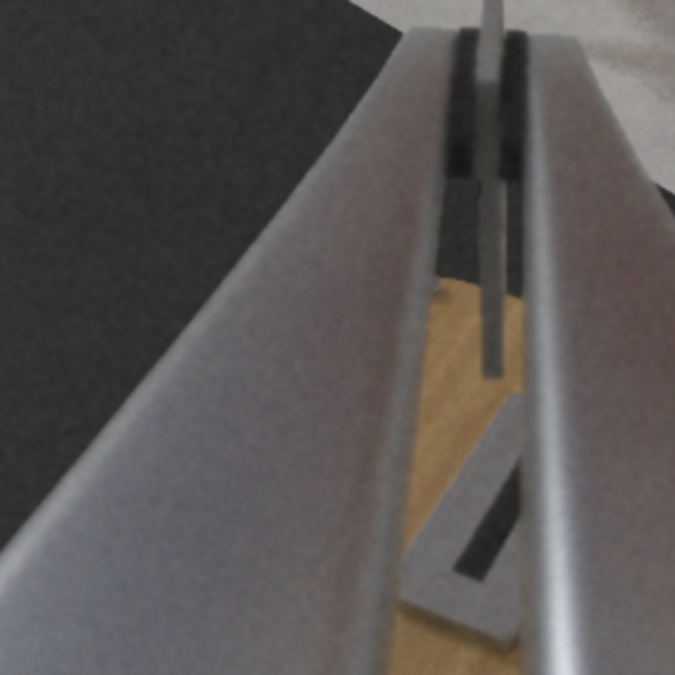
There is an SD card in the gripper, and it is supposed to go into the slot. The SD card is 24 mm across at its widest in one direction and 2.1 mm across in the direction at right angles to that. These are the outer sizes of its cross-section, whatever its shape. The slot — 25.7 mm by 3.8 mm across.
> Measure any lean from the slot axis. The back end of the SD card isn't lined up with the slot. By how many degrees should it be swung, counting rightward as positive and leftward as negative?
+5°
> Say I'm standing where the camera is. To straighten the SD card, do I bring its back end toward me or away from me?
Toward
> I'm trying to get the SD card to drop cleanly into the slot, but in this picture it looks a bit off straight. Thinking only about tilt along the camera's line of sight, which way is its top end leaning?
Away from the camera
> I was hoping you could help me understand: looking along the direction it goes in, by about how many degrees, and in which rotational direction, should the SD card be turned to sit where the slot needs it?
22° clockwise
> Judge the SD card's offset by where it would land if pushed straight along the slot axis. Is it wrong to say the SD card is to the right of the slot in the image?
Yes
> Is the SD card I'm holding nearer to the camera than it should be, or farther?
It's nearer than it should be.
